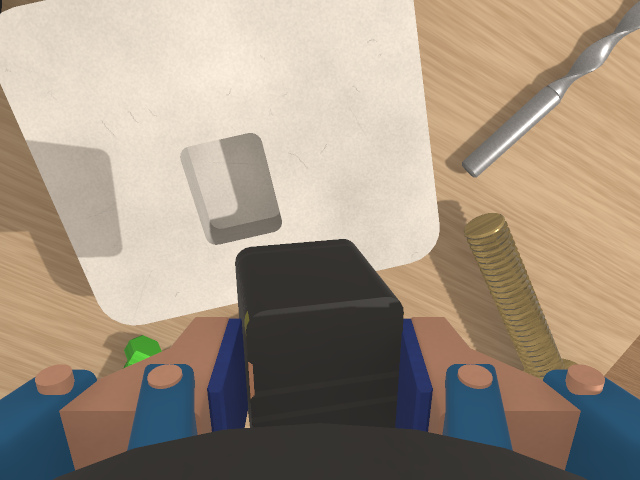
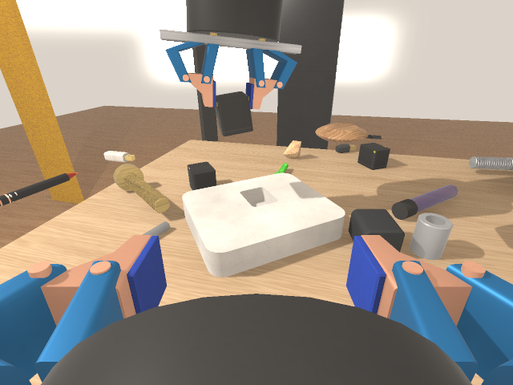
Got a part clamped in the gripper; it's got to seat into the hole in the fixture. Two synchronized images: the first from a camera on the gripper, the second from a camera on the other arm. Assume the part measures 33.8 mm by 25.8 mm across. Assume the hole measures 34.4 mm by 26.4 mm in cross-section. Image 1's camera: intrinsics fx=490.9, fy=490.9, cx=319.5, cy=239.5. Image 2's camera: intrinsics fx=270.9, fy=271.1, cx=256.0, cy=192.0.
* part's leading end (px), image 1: (298, 314)
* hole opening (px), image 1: (232, 191)
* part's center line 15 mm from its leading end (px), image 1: (312, 352)
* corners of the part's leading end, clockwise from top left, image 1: (233, 248), (357, 237), (353, 371), (244, 386)
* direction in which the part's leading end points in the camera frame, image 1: [-0.22, -0.35, 0.91]
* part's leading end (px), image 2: (235, 128)
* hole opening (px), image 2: (258, 196)
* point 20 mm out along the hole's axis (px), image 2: (258, 177)
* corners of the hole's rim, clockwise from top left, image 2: (238, 191), (262, 186), (279, 201), (253, 207)
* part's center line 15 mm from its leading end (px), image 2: (232, 111)
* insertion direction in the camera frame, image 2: [0.01, 0.89, 0.45]
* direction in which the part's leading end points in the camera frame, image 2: [0.13, 0.86, 0.50]
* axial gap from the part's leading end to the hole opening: 63.8 mm
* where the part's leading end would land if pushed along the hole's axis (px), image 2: (238, 194)
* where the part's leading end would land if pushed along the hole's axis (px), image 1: (287, 216)
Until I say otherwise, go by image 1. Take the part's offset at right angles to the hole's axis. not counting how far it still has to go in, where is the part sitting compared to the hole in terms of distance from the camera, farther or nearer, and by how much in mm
farther, 8.1 mm
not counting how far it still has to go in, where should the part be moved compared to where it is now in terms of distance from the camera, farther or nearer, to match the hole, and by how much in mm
nearer, 8.1 mm
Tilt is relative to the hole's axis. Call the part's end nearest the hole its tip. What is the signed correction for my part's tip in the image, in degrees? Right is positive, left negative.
7°
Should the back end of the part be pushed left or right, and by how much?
Left, 7°
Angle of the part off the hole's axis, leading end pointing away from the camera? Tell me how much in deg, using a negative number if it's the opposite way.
2
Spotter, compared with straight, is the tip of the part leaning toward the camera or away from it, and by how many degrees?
Away from the camera, 2°
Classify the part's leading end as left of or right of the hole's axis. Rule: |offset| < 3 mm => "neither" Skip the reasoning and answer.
right
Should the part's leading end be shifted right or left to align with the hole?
left
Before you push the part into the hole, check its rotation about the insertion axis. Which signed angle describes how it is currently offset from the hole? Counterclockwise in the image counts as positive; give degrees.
-12°
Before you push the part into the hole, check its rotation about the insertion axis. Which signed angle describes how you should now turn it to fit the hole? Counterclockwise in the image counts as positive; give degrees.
+12°
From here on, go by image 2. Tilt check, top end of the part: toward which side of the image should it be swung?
Right
